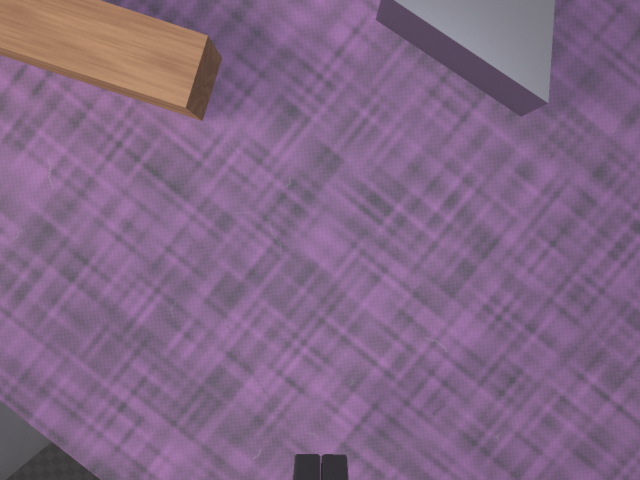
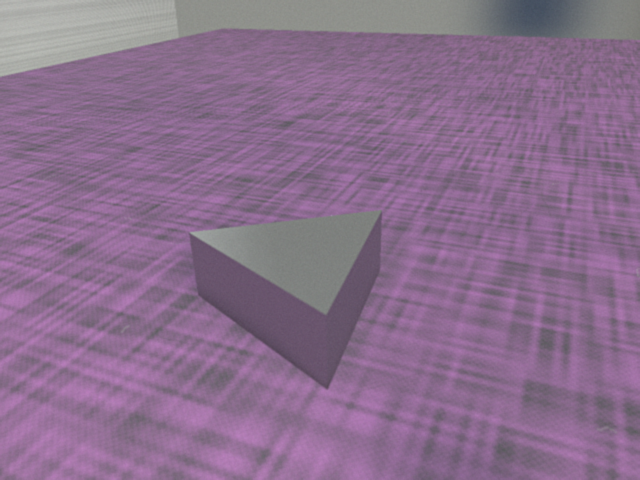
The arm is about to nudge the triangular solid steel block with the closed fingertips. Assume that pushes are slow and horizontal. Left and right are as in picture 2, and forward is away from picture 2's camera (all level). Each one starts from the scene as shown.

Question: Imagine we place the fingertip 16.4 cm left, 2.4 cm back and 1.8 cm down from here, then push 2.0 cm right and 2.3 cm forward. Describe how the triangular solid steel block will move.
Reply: It slides, and turns counterclockwise by about 40° (seen from above).

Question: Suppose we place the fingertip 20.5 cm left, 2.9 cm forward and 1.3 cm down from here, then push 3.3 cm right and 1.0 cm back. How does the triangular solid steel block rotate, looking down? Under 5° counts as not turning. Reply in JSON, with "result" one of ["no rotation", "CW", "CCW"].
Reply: {"result": "no rotation"}

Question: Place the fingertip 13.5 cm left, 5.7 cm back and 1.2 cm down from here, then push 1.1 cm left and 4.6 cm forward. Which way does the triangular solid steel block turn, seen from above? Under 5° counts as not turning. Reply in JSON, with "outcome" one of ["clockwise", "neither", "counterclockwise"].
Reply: {"outcome": "neither"}

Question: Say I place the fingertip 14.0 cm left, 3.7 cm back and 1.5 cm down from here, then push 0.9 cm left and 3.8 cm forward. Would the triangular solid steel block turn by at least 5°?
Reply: No.
